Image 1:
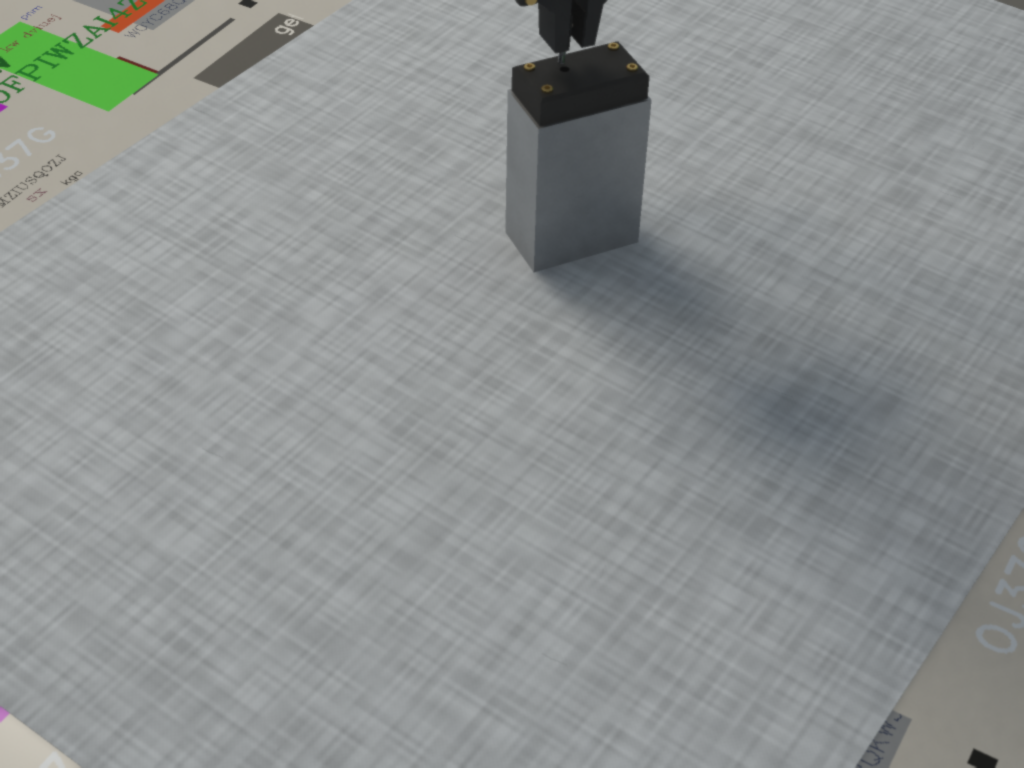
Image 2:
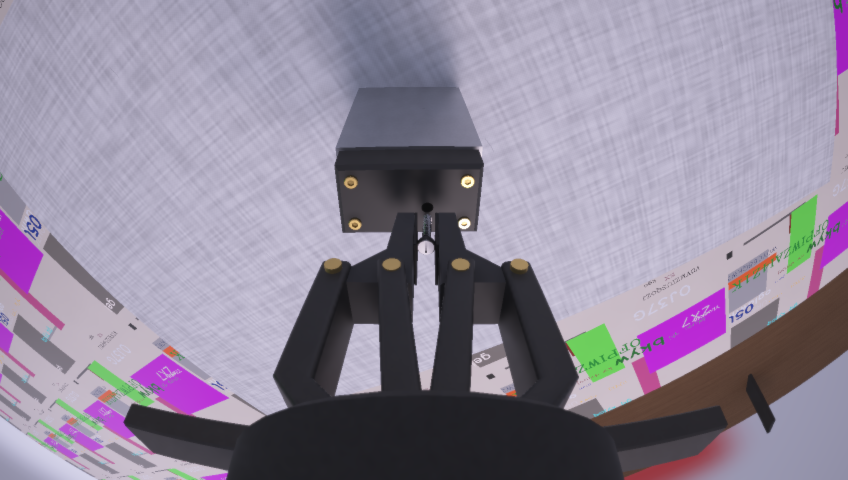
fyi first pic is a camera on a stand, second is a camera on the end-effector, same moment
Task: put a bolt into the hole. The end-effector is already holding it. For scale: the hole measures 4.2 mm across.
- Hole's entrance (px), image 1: (564, 69)
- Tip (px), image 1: (561, 62)
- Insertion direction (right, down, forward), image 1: [-0.02, 0.71, 0.71]
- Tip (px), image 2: (427, 217)
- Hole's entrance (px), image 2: (427, 207)
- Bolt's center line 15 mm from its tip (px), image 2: (426, 241)
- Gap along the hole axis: 0.13 cm
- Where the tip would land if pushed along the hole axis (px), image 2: (427, 215)
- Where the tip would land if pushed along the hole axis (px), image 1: (560, 64)
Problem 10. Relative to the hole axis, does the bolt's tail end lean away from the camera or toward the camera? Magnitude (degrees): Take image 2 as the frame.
Toward, 4°
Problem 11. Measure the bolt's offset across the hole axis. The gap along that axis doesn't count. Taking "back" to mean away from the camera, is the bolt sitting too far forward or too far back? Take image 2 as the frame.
too far back
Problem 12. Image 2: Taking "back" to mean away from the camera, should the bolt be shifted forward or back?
forward
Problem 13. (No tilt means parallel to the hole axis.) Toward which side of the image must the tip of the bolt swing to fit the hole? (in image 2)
Left
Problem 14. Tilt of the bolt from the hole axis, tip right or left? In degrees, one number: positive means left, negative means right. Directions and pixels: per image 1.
5
